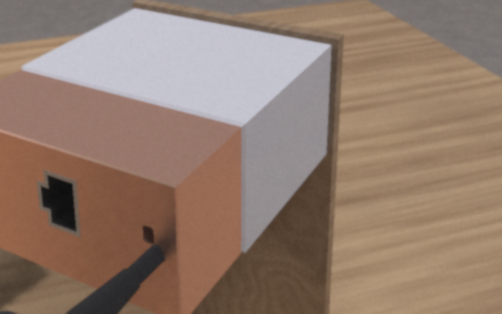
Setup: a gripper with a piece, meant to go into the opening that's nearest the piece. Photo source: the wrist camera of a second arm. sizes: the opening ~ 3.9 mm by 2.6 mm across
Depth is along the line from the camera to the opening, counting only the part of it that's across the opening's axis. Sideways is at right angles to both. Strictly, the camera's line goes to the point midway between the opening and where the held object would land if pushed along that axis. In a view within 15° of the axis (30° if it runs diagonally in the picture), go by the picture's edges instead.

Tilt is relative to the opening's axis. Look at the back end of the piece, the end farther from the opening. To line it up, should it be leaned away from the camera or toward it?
Toward it
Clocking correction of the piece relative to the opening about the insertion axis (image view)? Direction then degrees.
CW 27 deg
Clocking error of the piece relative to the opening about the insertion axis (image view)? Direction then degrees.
CCW 27 deg
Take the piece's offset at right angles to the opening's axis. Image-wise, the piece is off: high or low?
Low
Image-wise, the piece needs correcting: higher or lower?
Higher
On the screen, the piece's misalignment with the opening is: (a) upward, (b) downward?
(b) downward
